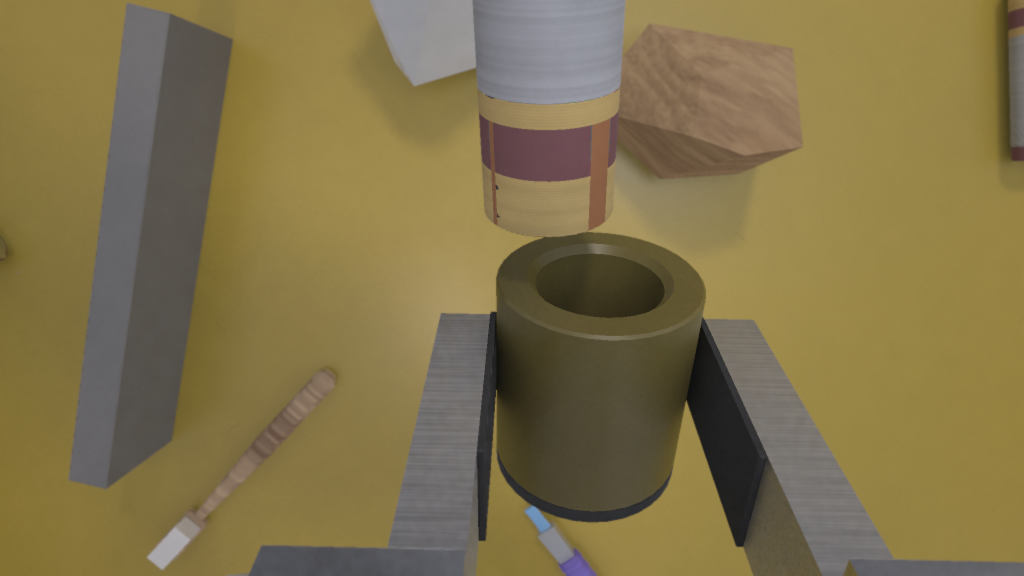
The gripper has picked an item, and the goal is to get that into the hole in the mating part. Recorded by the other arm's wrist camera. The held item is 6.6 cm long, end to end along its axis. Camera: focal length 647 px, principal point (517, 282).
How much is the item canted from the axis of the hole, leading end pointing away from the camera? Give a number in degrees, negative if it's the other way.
2
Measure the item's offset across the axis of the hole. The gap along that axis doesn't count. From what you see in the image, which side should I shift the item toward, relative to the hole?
The right
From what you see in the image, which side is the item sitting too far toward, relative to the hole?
The left
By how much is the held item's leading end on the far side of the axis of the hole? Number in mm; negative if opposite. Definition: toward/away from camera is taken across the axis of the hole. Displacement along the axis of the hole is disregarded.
1
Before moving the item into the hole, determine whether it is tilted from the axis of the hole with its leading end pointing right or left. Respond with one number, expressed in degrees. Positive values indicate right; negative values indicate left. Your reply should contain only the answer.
2
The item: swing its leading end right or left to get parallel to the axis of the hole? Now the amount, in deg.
2 degrees left
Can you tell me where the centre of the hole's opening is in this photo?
(600, 277)
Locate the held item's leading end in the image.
(548, 208)
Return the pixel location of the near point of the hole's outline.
(600, 312)
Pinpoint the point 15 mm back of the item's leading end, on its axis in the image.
(548, 104)
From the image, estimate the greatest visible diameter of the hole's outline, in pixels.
130
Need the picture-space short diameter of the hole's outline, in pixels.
65
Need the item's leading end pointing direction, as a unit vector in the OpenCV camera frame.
[0.02, 0.84, 0.54]
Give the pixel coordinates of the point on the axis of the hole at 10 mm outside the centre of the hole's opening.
(605, 215)
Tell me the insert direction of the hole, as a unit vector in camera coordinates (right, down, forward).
[-0.02, 0.86, 0.51]
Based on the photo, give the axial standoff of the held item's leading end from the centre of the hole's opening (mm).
10
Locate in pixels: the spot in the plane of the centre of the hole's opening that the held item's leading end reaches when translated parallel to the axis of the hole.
(545, 269)
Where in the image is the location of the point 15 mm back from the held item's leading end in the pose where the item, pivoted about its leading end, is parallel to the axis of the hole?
(552, 103)
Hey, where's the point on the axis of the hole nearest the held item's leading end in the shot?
(605, 215)
